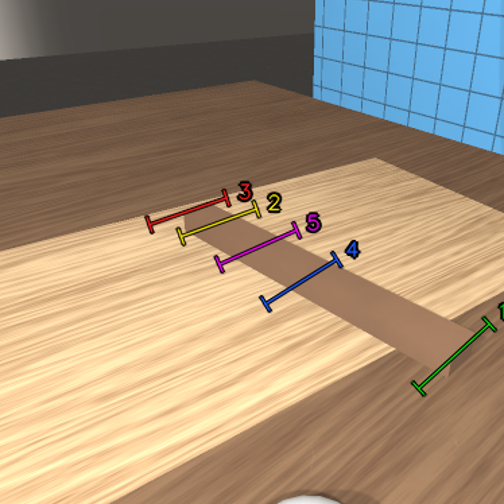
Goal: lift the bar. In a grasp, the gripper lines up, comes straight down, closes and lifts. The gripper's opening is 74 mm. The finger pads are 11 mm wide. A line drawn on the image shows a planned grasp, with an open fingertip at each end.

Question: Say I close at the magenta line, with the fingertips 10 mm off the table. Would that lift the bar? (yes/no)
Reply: yes
